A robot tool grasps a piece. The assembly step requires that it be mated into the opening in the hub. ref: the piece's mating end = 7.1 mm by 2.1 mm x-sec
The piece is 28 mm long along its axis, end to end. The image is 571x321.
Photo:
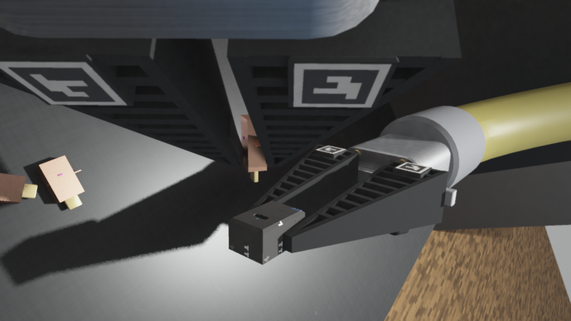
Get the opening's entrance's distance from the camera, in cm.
17.1 cm

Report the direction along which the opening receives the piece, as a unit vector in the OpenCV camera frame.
[-0.03, 0.96, 0.26]

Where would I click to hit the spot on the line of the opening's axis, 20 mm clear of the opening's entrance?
(261,175)

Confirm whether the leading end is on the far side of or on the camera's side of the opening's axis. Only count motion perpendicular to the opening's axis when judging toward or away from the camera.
camera's side

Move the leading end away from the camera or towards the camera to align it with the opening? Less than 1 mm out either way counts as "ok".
away

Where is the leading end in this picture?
(254,179)

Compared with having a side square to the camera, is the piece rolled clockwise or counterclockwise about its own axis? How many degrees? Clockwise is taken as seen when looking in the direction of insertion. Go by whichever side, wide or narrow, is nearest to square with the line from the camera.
Hard to tell from this view: probably between 7° clockwise and 23° counterclockwise. I'd look again from closer, or from another side.

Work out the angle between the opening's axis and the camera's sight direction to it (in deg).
66°

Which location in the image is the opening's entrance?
(260,216)

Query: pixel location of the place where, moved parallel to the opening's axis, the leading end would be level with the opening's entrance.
(254,219)

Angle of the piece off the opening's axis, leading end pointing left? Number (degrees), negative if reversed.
-1

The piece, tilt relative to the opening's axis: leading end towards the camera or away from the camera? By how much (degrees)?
away, 1°

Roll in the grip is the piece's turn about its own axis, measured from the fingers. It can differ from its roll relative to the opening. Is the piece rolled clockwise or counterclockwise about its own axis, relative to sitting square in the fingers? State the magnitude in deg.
Can't tell exactly from this view: probably between 5° counterclockwise and 34° counterclockwise. I'd look again from closer, or from another side.

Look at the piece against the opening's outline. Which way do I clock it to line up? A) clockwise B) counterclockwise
B

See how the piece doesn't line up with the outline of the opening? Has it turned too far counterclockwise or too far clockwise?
clockwise

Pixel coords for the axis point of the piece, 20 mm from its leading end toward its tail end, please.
(253,135)

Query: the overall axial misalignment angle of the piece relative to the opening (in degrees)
2°
